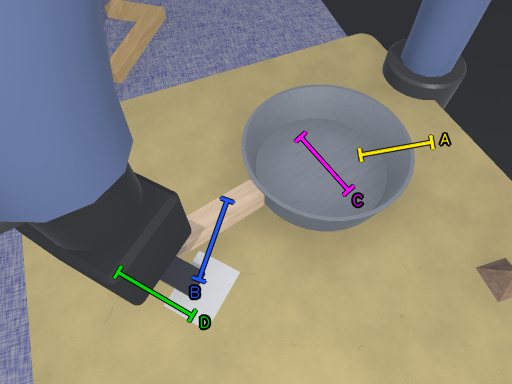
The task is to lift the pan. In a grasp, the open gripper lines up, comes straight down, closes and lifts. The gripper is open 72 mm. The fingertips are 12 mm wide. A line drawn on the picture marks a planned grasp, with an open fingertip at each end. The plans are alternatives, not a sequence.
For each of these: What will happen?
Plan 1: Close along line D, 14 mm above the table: It swings in the fingers, since they grip too far from its center of mass.
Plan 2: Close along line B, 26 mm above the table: A finger hits the pan on the way in.
